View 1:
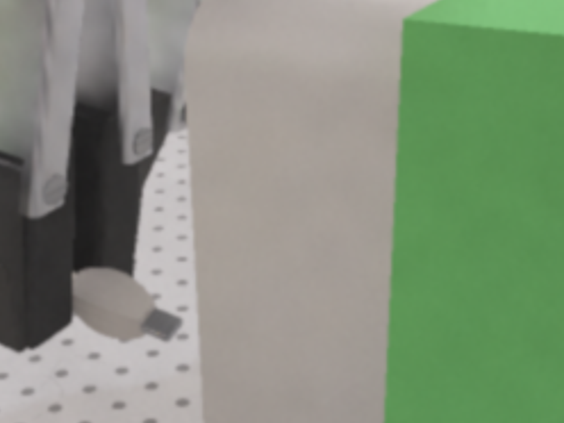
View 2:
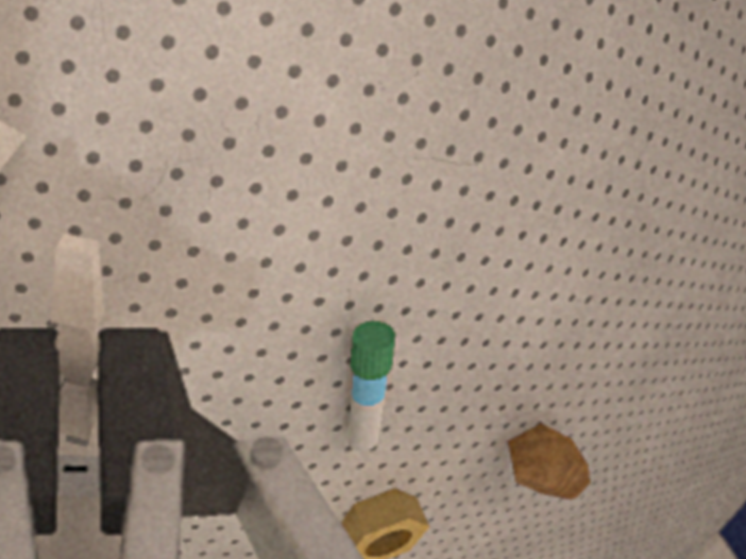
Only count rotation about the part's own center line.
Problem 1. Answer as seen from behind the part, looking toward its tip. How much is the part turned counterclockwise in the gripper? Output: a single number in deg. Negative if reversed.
-18
